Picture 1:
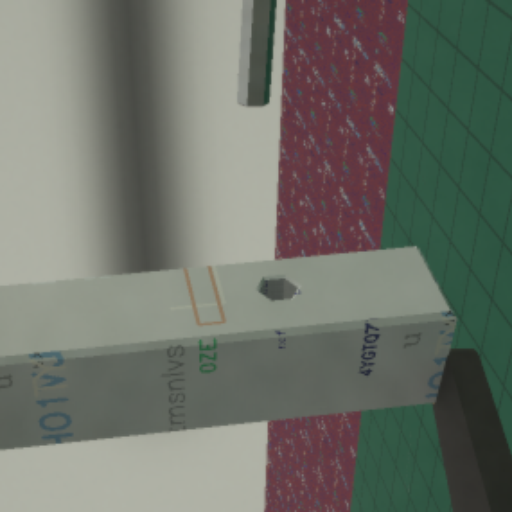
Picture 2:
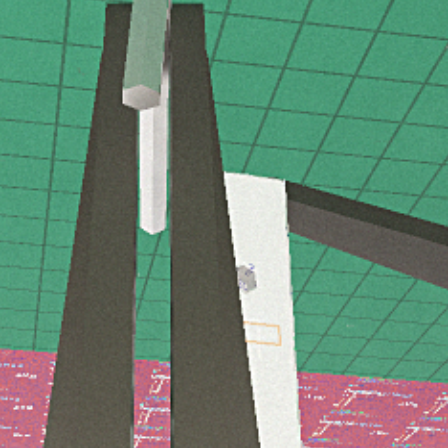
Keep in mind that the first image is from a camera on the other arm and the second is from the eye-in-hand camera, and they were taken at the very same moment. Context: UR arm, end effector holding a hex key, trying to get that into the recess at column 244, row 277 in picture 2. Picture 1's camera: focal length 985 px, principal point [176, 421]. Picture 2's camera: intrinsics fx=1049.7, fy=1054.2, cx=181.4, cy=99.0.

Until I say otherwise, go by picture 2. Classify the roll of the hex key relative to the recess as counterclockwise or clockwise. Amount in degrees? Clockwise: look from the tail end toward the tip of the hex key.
4° clockwise

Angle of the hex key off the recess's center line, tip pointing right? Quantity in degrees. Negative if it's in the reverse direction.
15

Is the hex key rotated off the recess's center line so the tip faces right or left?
Right

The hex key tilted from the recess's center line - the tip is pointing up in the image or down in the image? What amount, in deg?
4° down

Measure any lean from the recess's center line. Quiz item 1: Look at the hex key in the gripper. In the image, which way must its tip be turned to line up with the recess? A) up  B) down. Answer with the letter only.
A
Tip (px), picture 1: [253, 104]
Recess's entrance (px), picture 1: [278, 287]
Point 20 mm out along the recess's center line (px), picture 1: [288, 154]
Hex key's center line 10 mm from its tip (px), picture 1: [257, 28]
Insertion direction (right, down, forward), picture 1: [0.02, 0.71, 0.71]
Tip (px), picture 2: [153, 223]
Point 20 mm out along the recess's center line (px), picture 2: [283, 228]
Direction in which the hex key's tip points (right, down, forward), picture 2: [-0.02, 0.62, 0.78]
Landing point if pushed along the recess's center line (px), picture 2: [130, 263]
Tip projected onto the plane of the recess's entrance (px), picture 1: [249, 202]

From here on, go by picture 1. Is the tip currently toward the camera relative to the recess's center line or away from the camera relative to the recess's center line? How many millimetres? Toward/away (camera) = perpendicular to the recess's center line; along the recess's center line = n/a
21 mm away

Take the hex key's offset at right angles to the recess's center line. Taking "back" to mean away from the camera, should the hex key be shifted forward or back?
forward

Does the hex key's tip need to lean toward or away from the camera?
It needs to lean away from the camera.

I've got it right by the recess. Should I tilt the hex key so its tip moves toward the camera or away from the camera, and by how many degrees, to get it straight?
Tip away from the camera, 15°
